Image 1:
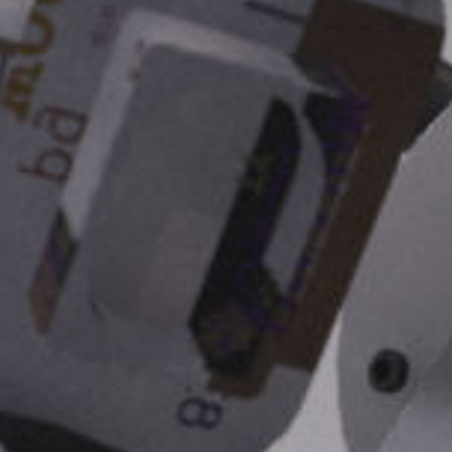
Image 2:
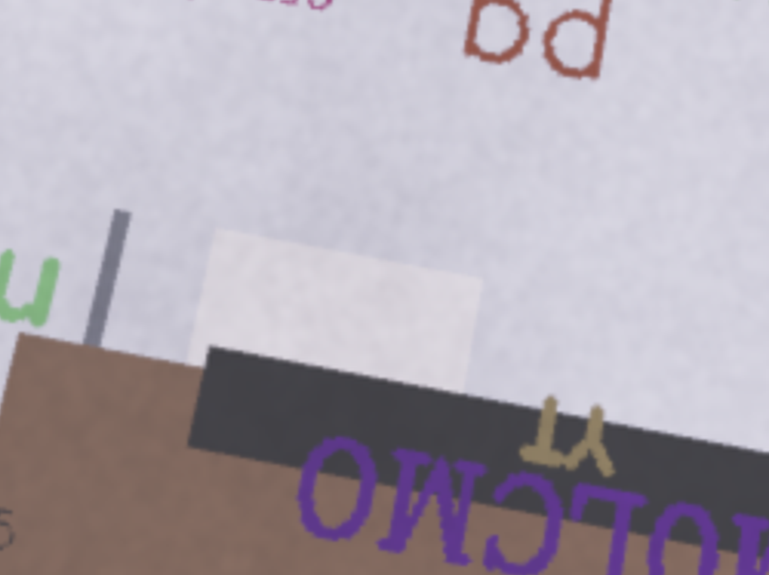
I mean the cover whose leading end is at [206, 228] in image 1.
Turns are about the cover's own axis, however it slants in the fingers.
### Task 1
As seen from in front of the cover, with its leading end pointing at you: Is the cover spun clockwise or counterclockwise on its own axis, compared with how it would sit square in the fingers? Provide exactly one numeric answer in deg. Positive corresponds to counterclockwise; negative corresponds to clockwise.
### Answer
+11
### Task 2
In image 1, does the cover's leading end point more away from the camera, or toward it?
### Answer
Toward
